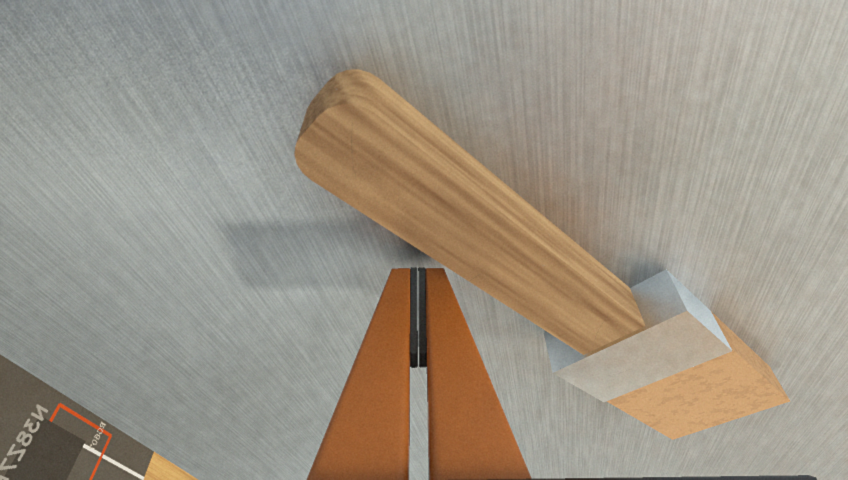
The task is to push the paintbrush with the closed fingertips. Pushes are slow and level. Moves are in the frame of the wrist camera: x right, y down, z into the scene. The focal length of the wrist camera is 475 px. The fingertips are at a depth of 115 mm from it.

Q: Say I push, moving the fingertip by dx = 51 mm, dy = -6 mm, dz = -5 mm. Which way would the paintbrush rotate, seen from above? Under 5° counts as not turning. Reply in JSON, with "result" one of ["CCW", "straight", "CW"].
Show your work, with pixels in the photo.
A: The push goes from (417, 275) to (637, 251).
In the photo, it goes mostly right.
The center of mass is at (610, 325). Projected to the push's height, it's at (608, 318).
The push's line passes above the center of mass.
Pushing right, above the center of mass, turns it clockwise.
Answer: {"result": "CW"}

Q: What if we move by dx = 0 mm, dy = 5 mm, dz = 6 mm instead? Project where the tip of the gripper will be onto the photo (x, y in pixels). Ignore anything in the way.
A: (418, 292)

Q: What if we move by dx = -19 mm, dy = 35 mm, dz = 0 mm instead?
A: (341, 417)

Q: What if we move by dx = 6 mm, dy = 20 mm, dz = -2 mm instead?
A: (444, 357)
